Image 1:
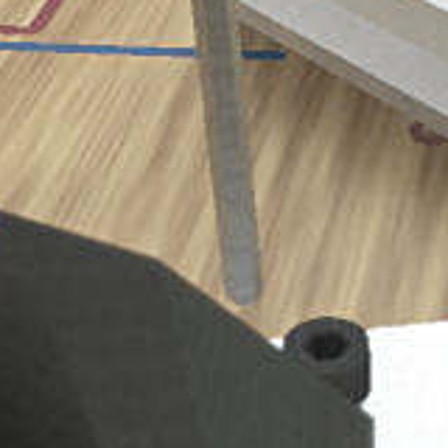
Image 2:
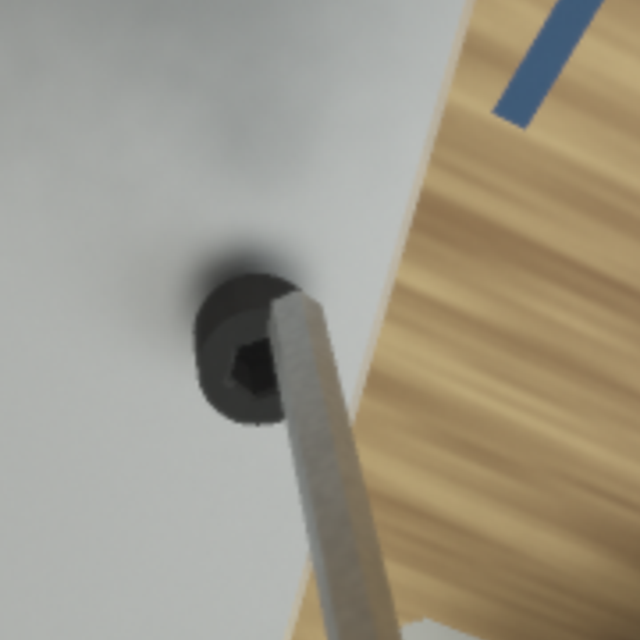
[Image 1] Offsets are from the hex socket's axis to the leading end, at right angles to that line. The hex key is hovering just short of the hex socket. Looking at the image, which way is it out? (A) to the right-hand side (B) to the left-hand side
B
